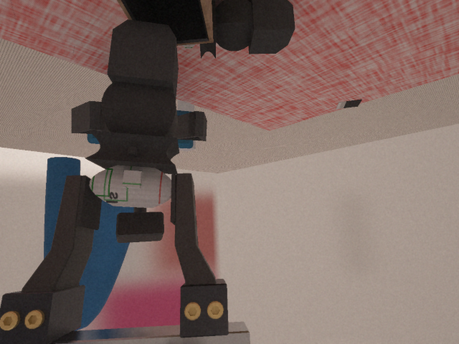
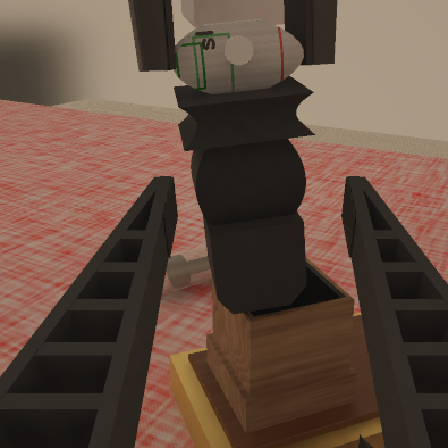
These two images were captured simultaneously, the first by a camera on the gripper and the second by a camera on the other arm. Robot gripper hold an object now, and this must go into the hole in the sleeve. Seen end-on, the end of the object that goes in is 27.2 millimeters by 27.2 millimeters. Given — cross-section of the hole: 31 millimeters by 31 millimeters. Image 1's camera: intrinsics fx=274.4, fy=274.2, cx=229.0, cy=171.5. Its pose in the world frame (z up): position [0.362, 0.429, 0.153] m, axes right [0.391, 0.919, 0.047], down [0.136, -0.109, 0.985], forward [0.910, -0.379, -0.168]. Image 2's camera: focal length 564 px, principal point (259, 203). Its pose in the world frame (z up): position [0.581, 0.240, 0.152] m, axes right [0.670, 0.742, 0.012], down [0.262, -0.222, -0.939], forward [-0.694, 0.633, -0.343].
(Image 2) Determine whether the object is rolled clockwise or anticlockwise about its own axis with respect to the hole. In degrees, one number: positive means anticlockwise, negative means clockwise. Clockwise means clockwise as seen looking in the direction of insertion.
-12
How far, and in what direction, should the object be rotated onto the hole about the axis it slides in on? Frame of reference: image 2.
12 degrees counterclockwise
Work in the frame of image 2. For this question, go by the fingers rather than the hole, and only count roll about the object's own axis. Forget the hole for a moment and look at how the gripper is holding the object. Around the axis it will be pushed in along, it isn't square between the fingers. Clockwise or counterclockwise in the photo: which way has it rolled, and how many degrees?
clockwise, 5 degrees
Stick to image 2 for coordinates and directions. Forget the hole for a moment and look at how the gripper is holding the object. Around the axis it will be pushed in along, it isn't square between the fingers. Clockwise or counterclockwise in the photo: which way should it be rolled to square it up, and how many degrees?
counterclockwise, 5 degrees
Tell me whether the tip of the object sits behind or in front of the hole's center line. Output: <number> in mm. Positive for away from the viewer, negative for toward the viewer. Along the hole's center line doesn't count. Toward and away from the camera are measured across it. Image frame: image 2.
-10.2
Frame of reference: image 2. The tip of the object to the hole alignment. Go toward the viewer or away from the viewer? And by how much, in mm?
Away, 10.2 mm
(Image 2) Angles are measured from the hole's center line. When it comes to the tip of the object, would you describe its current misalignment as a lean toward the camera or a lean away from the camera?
Away
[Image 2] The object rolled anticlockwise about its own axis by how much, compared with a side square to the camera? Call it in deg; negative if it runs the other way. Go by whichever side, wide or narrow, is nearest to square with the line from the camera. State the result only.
+8
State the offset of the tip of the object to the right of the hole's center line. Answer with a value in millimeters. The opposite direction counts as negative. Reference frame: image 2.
-7.7
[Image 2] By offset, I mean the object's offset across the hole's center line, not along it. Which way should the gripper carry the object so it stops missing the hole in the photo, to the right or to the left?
It should carry it to the right.
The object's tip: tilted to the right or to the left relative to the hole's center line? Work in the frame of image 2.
Right
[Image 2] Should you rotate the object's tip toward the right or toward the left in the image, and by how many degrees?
Toward the left, 5°
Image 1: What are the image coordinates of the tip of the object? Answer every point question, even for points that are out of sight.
(150, 34)
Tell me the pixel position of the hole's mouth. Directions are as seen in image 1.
(169, 21)
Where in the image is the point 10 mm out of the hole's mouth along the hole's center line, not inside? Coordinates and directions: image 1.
(169, 41)
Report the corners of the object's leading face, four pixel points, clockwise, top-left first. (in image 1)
(127, 19), (168, 25), (171, 48), (135, 43)
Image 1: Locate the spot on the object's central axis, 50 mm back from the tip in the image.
(141, 132)
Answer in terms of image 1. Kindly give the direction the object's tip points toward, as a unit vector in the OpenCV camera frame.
[0.05, -0.99, 0.15]
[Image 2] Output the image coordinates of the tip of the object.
(256, 294)
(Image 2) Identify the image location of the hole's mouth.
(279, 283)
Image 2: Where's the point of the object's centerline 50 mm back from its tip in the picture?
(243, 146)
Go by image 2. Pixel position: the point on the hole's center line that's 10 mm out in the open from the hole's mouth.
(280, 257)
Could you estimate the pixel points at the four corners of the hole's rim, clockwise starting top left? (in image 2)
(222, 271), (300, 258), (342, 296), (255, 314)
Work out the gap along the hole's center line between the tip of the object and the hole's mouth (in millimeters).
1.2 mm
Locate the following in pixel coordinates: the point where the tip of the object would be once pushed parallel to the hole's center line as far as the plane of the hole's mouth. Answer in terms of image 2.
(256, 297)
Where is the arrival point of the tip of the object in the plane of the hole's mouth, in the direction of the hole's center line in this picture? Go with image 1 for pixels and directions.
(150, 32)
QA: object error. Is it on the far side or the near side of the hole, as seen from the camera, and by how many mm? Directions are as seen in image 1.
Far side, 9.2 mm
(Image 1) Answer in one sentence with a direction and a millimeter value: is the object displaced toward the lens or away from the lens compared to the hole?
It is displaced 9.2 mm away from the lens.
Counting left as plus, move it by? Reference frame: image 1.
-8.8 mm
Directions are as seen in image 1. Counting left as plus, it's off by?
8.8 mm
